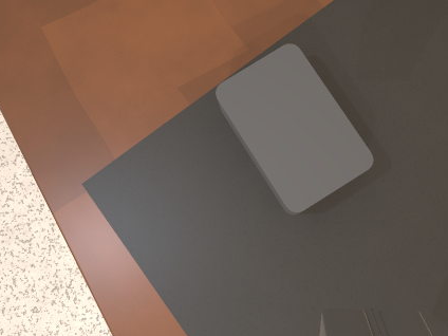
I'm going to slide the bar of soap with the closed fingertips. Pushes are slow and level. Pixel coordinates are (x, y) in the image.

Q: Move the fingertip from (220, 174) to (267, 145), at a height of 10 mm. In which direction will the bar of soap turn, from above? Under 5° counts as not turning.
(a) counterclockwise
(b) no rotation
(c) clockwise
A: b
